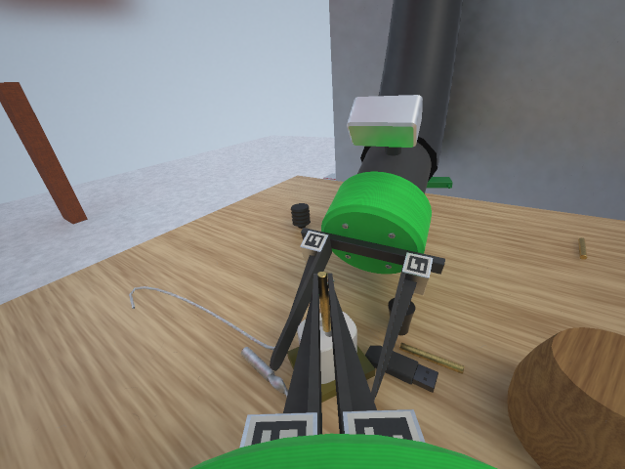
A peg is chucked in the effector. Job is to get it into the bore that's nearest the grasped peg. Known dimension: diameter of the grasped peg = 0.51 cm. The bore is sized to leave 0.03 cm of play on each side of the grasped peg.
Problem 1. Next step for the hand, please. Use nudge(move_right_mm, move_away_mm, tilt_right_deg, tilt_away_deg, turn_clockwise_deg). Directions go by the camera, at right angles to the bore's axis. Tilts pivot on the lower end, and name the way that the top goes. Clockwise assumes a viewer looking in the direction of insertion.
nudge(1.3, 1.9, 1, -1, 0)
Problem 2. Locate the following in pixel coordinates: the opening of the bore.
(329, 333)
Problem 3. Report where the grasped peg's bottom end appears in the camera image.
(327, 329)
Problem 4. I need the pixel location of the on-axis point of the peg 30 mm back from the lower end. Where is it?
(323, 287)
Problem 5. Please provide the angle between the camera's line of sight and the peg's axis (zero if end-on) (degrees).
44°
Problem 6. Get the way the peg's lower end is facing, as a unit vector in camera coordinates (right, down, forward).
[0.09, 0.88, 0.46]
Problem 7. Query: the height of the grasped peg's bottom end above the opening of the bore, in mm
5.2 mm
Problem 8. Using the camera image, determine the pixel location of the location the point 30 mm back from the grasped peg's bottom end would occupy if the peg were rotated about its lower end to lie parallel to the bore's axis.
(324, 287)
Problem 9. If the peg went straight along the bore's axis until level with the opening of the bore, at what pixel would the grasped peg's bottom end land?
(327, 335)
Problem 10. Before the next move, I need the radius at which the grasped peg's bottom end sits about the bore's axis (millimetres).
2.3 mm
